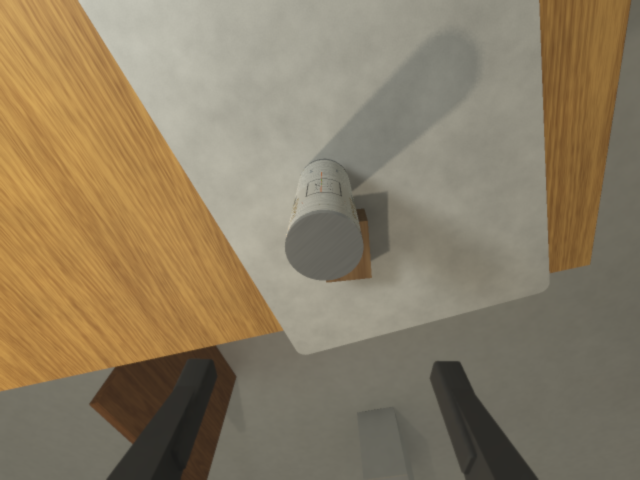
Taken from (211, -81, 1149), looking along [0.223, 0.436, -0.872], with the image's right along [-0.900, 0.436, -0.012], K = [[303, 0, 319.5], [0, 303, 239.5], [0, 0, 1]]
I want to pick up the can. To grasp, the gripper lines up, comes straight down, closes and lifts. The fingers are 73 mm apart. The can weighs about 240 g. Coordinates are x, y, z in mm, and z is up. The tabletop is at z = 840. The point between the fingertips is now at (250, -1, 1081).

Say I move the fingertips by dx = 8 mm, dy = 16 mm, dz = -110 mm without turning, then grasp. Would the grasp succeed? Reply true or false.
true

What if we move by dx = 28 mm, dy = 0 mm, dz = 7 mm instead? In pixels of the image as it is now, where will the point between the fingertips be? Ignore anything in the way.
(247, 409)

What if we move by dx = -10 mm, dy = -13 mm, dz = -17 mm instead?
(331, 300)

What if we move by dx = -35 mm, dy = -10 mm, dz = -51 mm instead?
(385, 234)

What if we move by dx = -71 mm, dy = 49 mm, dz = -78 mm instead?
(470, 268)

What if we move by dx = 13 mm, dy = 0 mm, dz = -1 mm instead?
(290, 376)

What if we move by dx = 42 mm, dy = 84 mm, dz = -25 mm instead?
(320, 441)

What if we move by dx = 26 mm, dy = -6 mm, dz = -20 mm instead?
(259, 335)
